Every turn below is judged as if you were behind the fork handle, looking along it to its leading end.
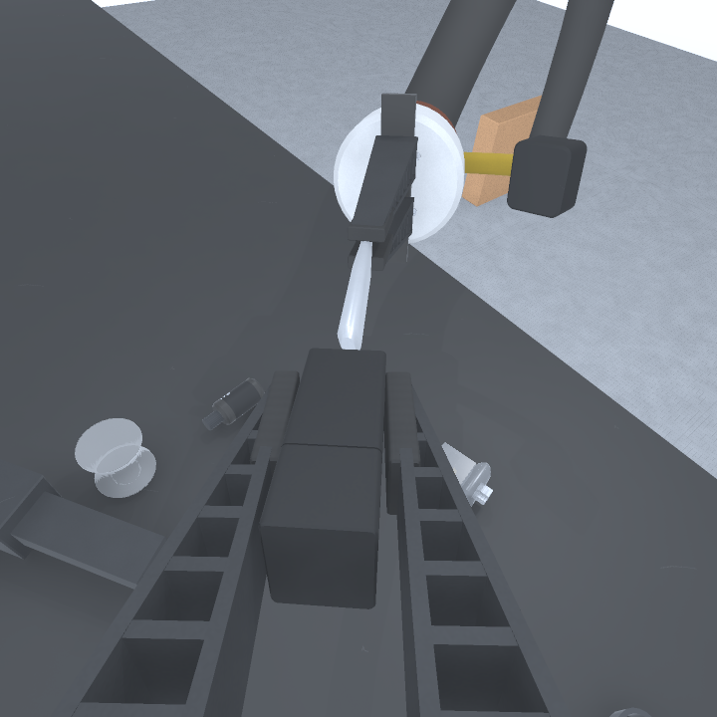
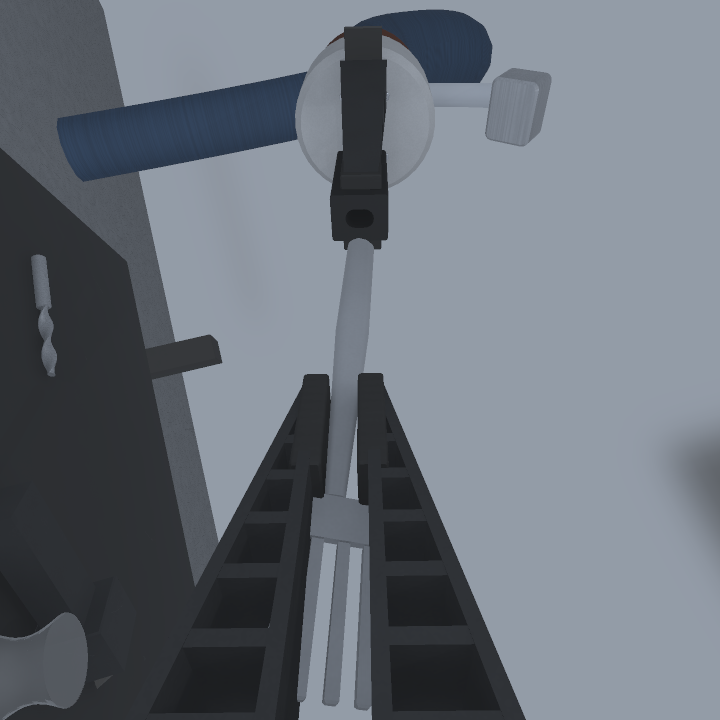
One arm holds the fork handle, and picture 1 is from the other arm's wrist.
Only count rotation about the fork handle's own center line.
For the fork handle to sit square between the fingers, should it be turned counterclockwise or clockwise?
Counterclockwise

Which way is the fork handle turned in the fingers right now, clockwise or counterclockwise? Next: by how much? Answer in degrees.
Clockwise, 14 degrees

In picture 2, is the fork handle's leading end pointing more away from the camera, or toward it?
Away
